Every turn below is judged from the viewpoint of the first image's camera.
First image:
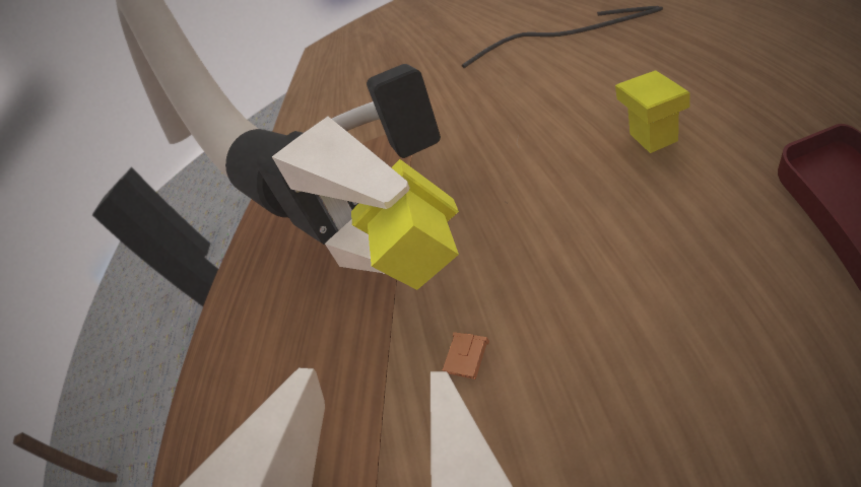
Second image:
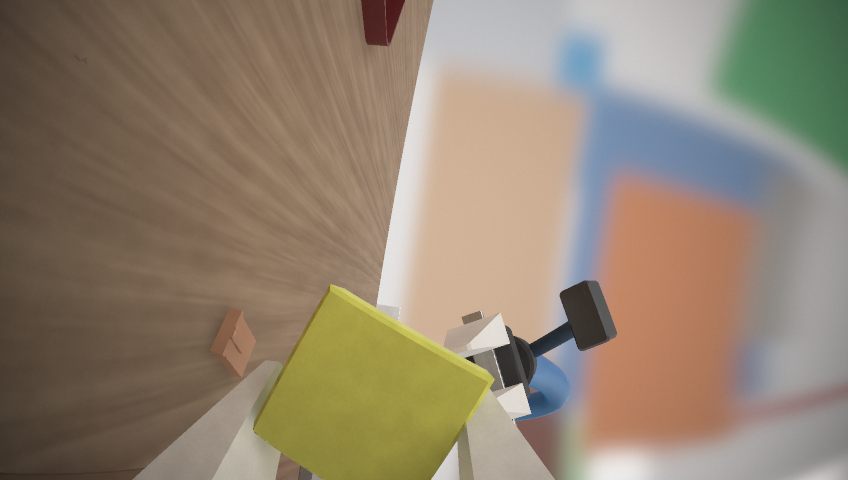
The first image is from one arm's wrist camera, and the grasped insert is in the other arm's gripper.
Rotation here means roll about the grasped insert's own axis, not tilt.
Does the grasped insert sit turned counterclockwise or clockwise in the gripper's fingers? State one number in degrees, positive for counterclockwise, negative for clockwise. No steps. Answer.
30

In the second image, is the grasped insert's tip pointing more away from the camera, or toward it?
away

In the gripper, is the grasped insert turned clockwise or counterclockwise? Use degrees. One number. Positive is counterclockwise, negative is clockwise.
30
